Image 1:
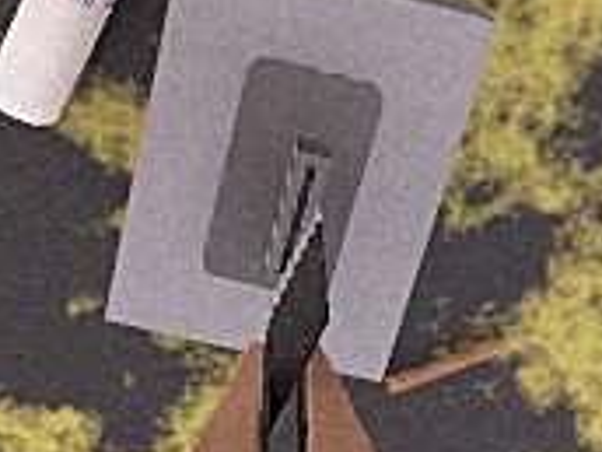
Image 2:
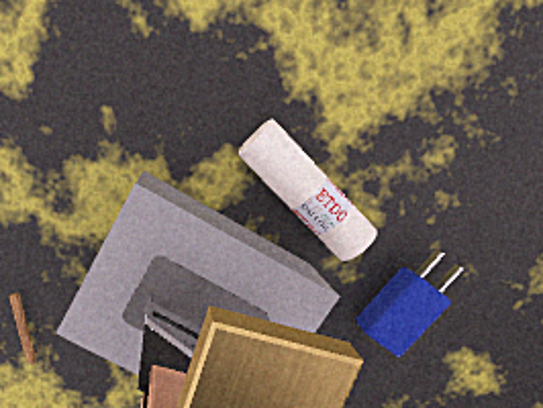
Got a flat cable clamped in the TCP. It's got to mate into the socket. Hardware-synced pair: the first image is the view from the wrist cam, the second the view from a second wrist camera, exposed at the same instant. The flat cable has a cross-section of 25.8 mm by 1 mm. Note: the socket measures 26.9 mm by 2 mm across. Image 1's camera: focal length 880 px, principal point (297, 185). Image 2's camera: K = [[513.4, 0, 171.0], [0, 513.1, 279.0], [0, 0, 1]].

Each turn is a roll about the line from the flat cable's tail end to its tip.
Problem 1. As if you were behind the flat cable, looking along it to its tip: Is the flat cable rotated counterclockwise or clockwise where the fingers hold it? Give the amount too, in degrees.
Clockwise, 23°
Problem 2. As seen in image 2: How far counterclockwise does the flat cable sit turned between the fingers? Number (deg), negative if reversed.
-23
